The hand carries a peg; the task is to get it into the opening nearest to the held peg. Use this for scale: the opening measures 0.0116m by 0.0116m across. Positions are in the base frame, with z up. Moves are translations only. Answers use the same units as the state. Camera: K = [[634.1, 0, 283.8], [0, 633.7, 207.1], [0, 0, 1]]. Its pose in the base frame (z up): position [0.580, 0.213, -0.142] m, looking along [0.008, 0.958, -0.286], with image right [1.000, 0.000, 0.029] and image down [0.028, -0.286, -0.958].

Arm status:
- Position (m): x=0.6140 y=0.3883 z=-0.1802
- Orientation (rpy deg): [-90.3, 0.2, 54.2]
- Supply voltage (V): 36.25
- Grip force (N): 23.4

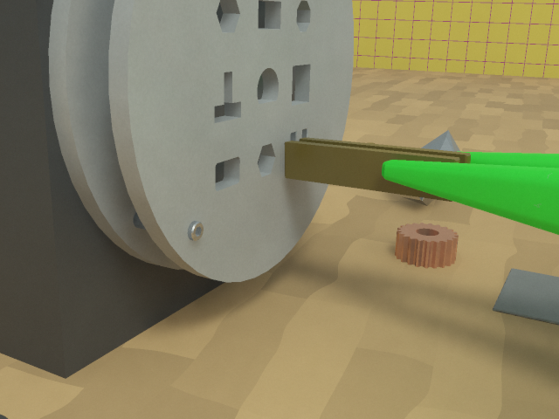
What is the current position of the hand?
x=0.6140 y=0.3883 z=-0.1802
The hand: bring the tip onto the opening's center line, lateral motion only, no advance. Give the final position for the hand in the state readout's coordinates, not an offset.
x=0.6164 y=0.3928 z=-0.1785
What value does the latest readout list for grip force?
23.4 N
